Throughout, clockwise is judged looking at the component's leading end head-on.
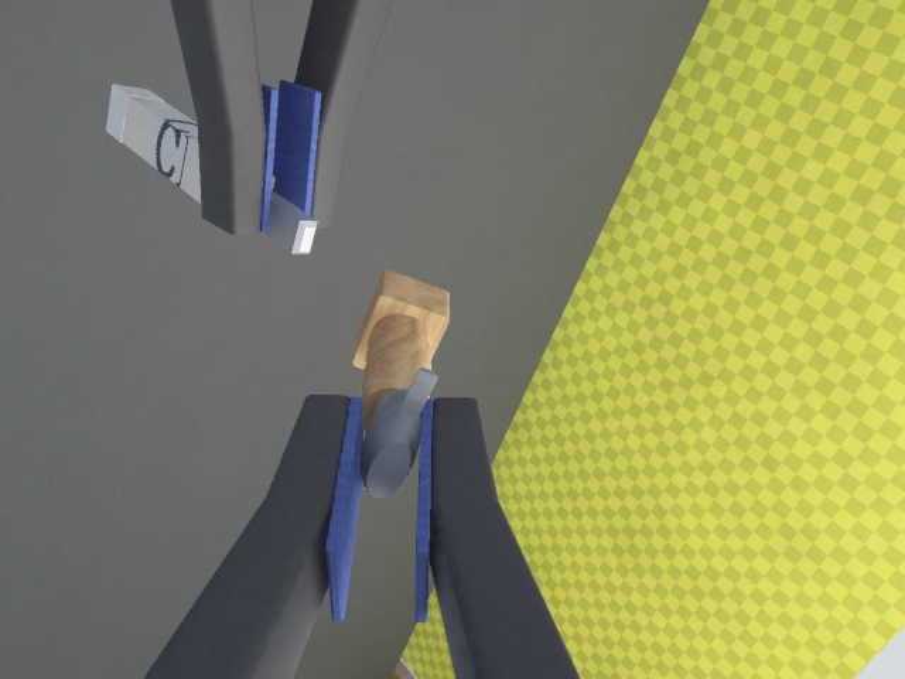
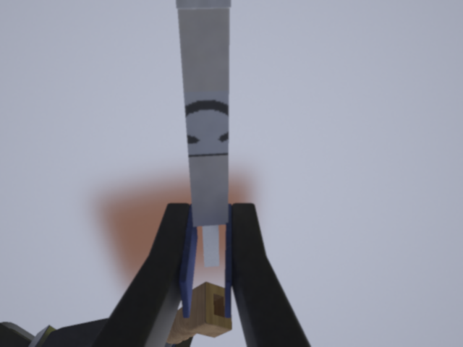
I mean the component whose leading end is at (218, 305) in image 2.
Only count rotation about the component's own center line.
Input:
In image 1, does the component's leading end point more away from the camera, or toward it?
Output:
away
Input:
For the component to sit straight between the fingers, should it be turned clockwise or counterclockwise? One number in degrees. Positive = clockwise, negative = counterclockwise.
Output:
20
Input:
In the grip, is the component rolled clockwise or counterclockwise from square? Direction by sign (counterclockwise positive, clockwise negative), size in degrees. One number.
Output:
20
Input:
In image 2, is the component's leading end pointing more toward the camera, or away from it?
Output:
toward
